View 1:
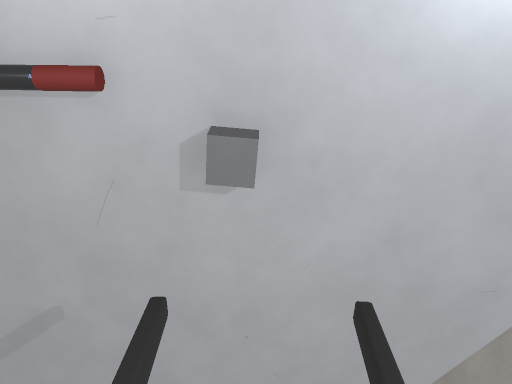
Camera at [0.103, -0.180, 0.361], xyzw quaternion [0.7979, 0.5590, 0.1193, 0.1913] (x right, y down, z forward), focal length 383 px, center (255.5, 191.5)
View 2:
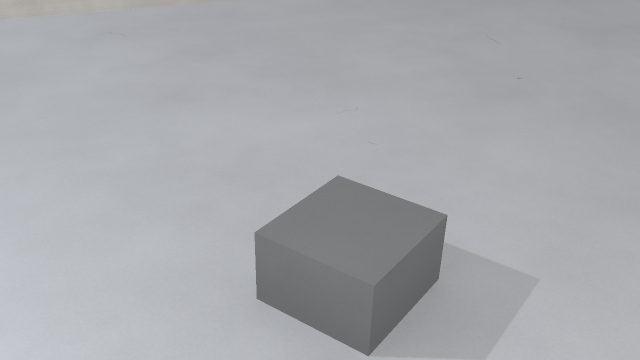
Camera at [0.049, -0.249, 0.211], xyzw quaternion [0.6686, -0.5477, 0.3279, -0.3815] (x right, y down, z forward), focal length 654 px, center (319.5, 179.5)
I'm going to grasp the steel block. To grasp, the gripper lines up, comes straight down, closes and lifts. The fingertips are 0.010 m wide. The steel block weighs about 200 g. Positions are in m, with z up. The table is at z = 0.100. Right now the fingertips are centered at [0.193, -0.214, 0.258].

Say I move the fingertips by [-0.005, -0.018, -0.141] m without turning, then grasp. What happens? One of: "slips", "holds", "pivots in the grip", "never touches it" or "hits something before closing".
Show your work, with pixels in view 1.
Open fingertips: [187, 162] and [284, 163]
Their height above the table: 0.017 m
Way in: clear.
The fingers overlap it by 0.004 m from their tips.
Width at the pads: 0.034 m
Once gripped, the pads press on it head-on.
Weight: about 200 g
Center of mass: [232, 157], 0.002 m horizontally from the middle of where it's gripped
The pads can hold that.
Answer: holds

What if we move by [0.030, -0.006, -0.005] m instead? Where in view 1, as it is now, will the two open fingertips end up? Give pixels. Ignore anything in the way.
[190, 355] and [355, 359]

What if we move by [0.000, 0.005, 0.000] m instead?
[181, 301] and [369, 306]

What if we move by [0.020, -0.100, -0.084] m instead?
[67, 273] and [174, 275]

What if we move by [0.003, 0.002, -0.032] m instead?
[191, 257] and [344, 261]

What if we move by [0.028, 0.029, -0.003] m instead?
[271, 333] and [446, 338]

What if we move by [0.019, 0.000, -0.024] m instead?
[199, 298] and [353, 302]

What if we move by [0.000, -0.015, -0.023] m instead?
[148, 275] and [307, 279]

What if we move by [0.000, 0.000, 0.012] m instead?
[158, 331] and [361, 336]
